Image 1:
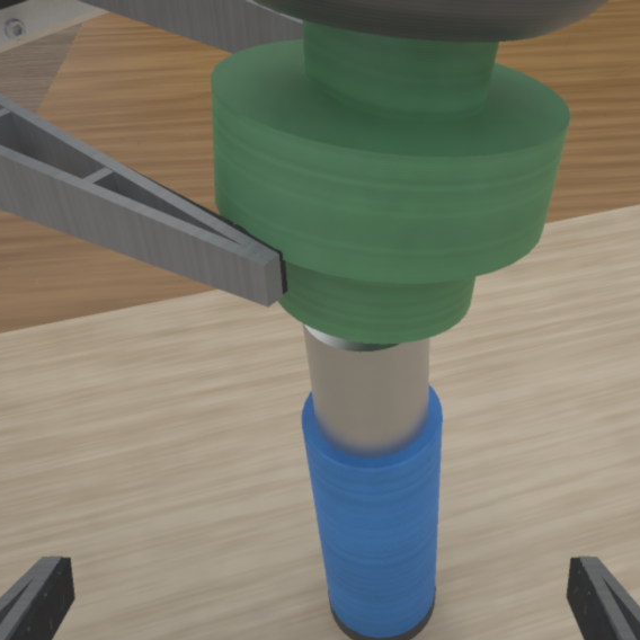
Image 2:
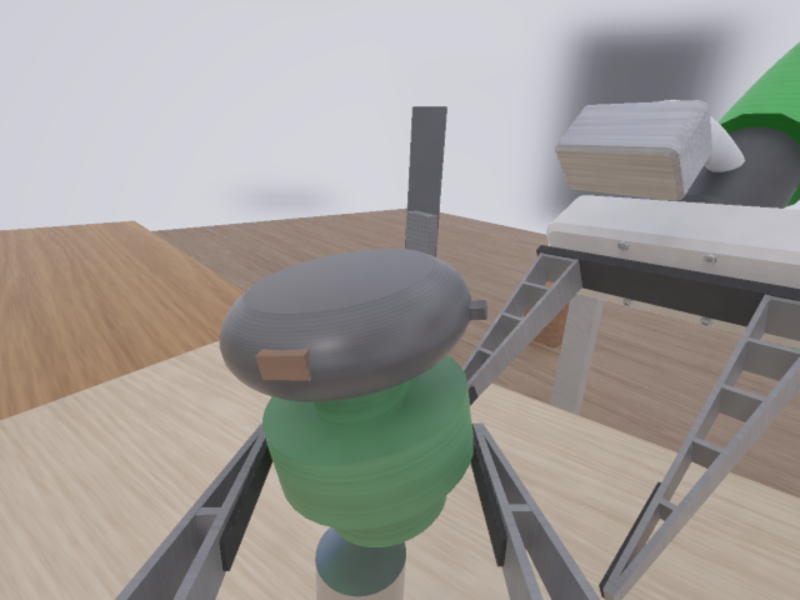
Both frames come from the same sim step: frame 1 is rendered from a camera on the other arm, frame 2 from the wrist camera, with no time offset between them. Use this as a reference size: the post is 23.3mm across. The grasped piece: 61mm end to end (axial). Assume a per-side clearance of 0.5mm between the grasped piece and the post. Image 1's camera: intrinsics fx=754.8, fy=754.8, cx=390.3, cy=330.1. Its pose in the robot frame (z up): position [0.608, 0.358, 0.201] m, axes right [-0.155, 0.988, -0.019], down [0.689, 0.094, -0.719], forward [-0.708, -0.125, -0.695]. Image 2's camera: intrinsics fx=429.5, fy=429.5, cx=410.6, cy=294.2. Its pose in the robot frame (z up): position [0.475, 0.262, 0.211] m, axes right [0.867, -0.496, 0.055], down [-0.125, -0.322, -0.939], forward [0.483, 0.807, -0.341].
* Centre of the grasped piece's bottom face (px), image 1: [372, 286]
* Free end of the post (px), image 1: [365, 305]
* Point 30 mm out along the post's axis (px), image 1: [357, 159]
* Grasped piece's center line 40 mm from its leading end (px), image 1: [399, 23]
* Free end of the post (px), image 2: [361, 551]
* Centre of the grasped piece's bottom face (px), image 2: [387, 493]
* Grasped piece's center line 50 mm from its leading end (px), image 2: [351, 321]
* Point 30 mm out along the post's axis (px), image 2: [363, 457]
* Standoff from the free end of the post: 12.3 mm
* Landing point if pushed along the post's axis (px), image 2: [386, 529]
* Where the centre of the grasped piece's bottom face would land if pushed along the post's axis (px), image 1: [374, 341]

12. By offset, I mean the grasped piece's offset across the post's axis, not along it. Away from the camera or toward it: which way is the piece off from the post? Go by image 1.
toward

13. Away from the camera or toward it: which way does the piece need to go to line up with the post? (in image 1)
away

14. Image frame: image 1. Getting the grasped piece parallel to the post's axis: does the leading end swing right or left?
Right

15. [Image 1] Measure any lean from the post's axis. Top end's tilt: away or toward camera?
away

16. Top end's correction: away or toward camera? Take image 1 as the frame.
toward
